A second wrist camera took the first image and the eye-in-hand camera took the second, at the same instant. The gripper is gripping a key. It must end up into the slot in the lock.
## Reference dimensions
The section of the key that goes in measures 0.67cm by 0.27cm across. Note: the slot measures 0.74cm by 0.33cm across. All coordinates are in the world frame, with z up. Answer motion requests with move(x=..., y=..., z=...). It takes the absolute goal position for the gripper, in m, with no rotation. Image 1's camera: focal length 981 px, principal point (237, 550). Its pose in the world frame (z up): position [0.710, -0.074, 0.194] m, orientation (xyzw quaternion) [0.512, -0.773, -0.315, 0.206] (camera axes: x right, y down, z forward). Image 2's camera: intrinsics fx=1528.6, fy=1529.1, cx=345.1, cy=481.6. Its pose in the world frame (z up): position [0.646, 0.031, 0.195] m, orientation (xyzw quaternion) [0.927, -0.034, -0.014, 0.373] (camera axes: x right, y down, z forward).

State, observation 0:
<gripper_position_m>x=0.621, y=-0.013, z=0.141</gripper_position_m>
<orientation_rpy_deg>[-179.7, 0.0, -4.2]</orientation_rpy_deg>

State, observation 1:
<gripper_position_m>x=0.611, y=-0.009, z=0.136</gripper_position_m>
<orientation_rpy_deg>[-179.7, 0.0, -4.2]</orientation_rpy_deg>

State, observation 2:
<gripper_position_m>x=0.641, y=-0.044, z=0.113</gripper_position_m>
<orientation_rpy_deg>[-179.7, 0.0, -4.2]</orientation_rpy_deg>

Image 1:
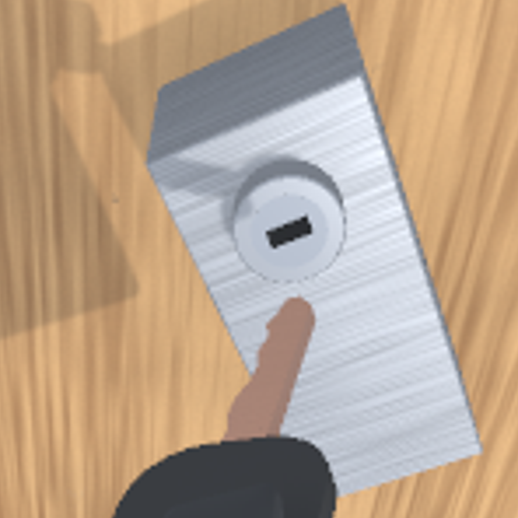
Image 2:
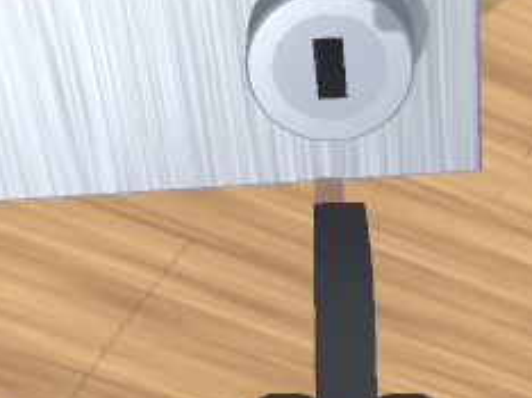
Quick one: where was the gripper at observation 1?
x=0.611, y=-0.009, z=0.136

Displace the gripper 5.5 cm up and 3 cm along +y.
move(x=0.641, y=-0.014, z=0.168)

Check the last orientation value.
[-179.7, 0.0, -4.2]

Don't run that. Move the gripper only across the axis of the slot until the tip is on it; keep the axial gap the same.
move(x=0.641, y=-0.044, z=0.113)
